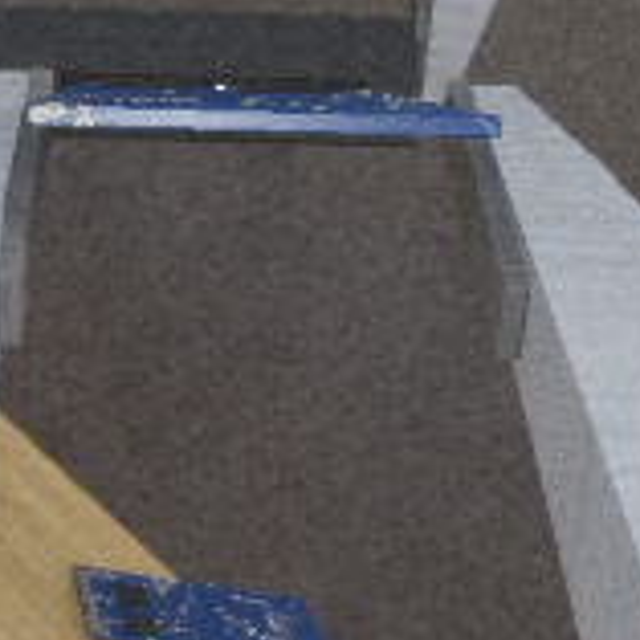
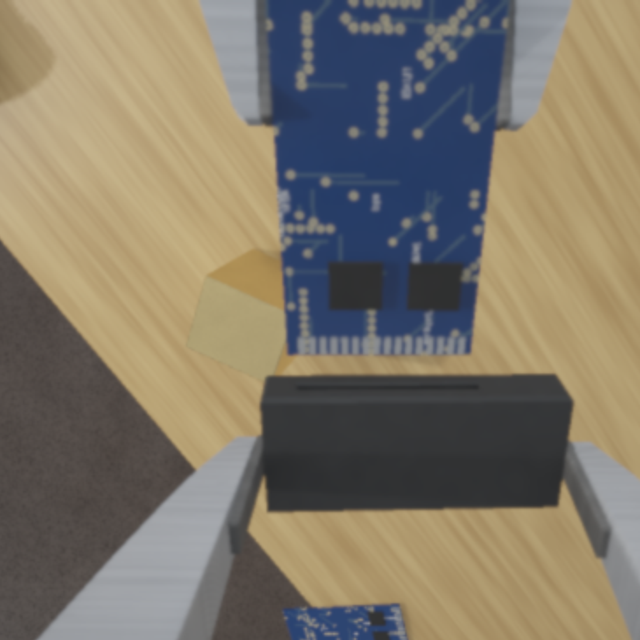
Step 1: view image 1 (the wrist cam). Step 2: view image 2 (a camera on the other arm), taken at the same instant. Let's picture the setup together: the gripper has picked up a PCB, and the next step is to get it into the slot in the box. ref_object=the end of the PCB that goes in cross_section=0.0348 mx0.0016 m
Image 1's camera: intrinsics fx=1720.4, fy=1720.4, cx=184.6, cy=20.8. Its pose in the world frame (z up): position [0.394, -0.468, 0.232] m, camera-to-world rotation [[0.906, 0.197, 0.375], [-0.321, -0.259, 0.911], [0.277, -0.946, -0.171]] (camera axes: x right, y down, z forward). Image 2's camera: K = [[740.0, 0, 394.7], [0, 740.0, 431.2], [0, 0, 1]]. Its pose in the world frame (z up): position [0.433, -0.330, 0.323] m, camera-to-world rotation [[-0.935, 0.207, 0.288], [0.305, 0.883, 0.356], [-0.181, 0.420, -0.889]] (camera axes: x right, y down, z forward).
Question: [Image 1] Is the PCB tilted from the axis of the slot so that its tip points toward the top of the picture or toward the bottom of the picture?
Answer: Down
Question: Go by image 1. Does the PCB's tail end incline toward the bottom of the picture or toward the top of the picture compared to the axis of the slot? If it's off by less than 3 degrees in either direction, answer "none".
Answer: Up
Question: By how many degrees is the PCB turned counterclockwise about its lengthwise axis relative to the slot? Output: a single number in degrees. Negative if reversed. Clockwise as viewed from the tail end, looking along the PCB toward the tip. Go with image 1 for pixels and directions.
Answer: 0
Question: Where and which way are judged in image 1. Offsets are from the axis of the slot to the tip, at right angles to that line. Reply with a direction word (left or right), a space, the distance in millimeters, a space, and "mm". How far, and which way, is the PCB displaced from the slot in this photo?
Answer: right 2.0 mm
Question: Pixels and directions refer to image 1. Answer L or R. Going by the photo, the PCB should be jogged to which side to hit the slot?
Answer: L
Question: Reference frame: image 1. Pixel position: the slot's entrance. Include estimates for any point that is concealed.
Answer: [212, 90]
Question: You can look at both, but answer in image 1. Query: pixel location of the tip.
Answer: [231, 95]
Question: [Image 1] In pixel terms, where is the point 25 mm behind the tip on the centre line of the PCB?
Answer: [240, 102]
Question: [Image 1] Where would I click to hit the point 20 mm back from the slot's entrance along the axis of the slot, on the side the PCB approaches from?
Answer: [216, 124]
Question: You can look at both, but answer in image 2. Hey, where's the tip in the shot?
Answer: [379, 353]
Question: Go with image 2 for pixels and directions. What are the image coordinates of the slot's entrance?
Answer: [388, 385]
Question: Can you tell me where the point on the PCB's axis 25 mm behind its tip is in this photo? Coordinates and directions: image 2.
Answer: [382, 226]
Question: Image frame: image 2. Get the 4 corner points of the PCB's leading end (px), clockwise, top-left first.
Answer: [287, 351], [469, 351], [470, 355], [287, 356]
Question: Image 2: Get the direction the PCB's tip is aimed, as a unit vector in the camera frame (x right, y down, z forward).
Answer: [-0.03, 0.80, 0.60]
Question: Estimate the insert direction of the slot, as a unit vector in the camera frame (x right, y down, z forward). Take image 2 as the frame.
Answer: [-0.02, 0.89, 0.46]
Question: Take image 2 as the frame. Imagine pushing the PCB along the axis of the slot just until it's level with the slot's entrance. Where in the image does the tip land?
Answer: [379, 387]
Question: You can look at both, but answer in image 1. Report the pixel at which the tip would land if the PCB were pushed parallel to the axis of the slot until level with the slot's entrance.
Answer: [229, 84]
